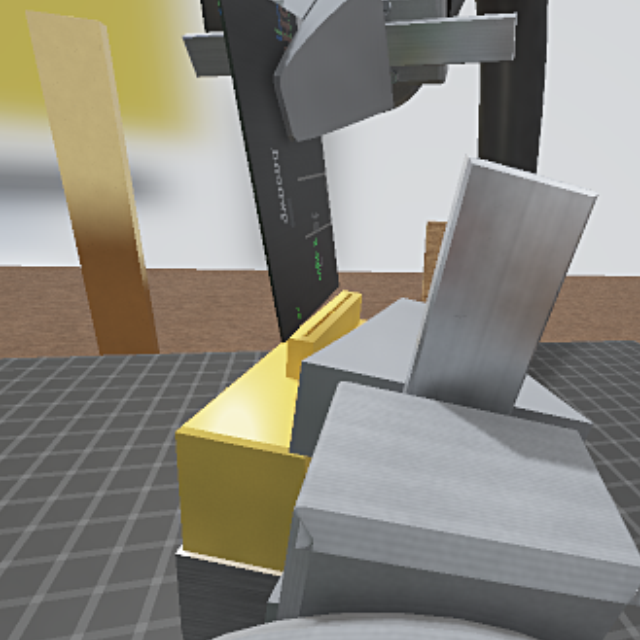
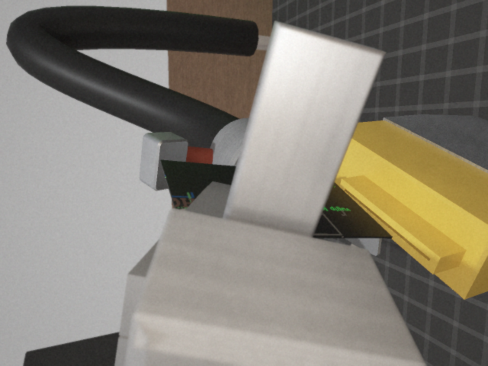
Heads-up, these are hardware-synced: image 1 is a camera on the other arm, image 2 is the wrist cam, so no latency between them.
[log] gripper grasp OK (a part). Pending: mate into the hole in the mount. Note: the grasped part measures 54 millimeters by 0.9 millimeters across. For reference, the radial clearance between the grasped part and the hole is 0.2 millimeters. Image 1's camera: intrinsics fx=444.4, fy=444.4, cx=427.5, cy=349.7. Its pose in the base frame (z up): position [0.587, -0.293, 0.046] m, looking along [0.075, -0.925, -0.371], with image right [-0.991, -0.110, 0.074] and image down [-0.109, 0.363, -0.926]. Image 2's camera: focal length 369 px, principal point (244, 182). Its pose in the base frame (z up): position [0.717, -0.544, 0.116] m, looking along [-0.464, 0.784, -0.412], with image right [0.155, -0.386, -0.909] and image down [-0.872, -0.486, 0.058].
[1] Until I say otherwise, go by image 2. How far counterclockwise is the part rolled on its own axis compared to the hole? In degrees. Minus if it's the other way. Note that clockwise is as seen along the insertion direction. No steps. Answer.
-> 0
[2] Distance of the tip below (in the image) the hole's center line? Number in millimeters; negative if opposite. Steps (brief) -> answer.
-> Tip at (354, 202), hole at (381, 219)
Gap along the axis ≈ 4.2 mm
Pushed straight in, it lands at (362, 200)
Its miss has a component of 22.6 px up in the image
Scale that way ≈ 2.23 px/mm
Offset = 22.6 / 2.23 = 10.1 mm
Answer: -10.1
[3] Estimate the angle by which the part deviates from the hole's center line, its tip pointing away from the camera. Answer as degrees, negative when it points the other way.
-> 3
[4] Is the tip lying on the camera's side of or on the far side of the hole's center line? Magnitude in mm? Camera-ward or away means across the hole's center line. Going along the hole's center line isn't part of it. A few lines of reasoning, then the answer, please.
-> Image 2: tip at (354, 202), hole at (381, 219)
Image 1: tip at (315, 310), hole at (331, 312)
Let g be the gap along the axis, d the offset away from image 2's camera, and s the offset downward in image 2
s ≈ -10.1 mm
In image 2 it looks 9.0 mm out along the axis: 0.76 g + 0.65 d + 0.03 s = 9.0
In image 1 it looks -0.1 mm out along the axis: 0.95 g - 0.29 d + 0.13 s = -0.1
Solving: g = 4.2 mm, d = 9.4 mm
Answer: Far side, 9.4 mm
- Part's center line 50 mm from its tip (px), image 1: (291, 151)
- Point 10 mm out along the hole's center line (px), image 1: (333, 286)
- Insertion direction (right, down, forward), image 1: [-0.16, 0.91, 0.38]
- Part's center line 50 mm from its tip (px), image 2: (257, 197)
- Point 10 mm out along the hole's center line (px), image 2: (362, 223)
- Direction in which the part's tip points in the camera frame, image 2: [0.92, 0.06, 0.40]
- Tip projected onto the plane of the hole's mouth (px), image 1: (314, 322)
